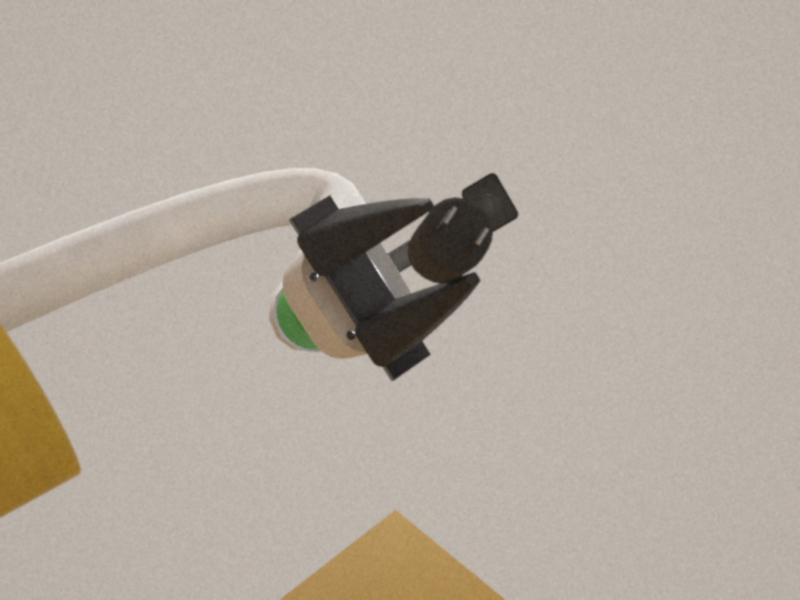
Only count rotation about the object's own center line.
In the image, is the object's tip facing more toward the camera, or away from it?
Toward

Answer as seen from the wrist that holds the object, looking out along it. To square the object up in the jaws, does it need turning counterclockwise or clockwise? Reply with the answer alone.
Counterclockwise

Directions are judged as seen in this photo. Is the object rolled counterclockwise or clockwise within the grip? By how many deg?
Counterclockwise, 24°
